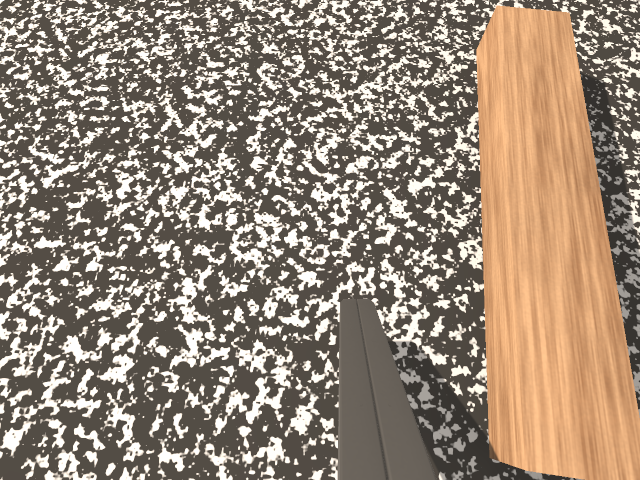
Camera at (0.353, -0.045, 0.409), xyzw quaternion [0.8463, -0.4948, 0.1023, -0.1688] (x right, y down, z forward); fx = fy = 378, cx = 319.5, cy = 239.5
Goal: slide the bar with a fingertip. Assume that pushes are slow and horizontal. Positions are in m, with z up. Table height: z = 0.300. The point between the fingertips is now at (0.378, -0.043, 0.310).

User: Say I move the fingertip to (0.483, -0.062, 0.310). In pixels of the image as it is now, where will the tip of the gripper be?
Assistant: (543, 70)

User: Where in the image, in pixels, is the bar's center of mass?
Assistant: (535, 199)

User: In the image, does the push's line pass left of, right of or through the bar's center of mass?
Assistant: Left of it

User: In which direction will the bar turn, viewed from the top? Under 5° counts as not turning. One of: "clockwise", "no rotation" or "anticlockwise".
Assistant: clockwise

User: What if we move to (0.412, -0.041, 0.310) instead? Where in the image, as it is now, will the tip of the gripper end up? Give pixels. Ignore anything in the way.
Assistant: (403, 202)

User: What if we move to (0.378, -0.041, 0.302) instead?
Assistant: (348, 308)

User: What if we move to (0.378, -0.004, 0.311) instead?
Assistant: (233, 236)

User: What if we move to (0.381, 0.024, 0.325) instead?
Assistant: (140, 156)
